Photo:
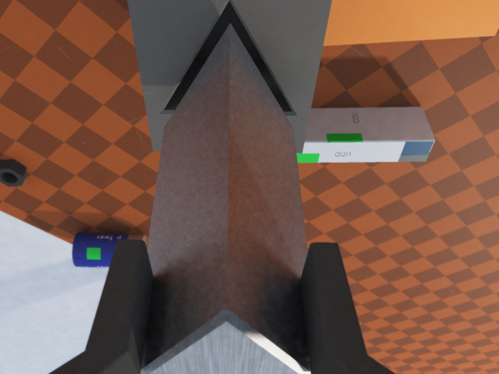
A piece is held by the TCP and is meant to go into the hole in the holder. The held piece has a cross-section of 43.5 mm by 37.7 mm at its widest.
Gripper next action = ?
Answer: It's lined up and straight, so slide it straight in.

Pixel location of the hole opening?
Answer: (228, 81)

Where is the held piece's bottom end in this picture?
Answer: (229, 95)

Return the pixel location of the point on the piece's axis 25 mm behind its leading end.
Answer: (228, 152)

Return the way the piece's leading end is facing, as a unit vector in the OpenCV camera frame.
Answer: [0.01, -0.80, 0.60]

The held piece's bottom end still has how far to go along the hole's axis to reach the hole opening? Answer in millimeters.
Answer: 7.5 mm

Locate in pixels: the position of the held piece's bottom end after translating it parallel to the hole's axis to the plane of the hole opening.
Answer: (229, 81)

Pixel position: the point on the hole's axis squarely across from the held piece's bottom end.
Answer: (228, 95)
